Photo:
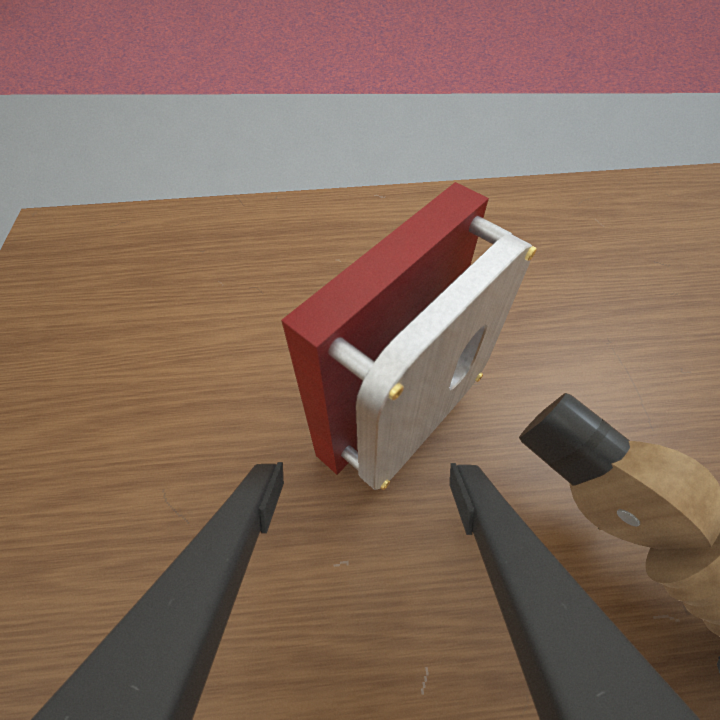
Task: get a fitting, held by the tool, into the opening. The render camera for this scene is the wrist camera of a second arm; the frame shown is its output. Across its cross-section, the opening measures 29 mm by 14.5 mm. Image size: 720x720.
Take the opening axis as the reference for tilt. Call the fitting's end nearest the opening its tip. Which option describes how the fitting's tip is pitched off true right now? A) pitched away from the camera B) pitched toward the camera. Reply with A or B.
B

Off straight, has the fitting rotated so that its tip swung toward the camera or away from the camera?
Toward the camera

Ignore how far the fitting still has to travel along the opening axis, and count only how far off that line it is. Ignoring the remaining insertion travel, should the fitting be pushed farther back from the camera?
No.

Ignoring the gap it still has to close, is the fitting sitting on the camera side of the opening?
No

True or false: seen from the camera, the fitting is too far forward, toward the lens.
False

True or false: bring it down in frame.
False

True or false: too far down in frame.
True

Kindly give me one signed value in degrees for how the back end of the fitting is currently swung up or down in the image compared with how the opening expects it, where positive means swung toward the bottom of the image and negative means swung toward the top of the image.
+6°
